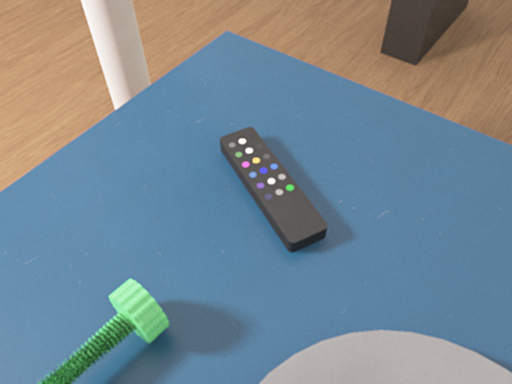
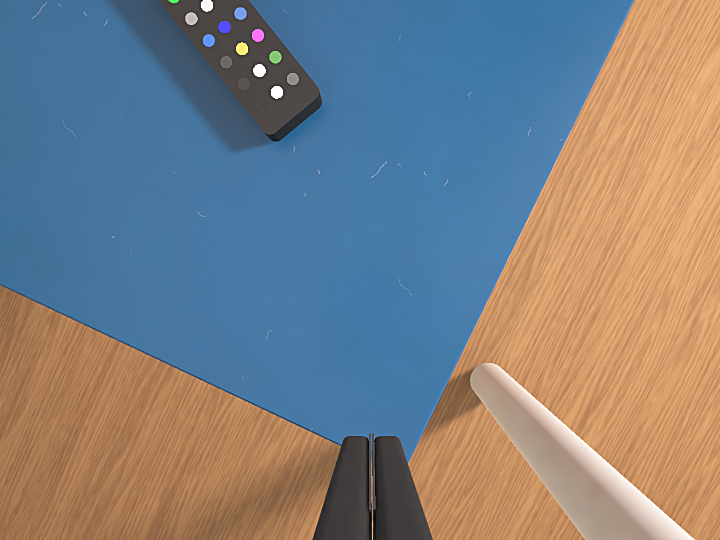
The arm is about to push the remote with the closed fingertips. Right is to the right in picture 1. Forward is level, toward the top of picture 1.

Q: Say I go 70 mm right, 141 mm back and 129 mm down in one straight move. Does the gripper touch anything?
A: No.
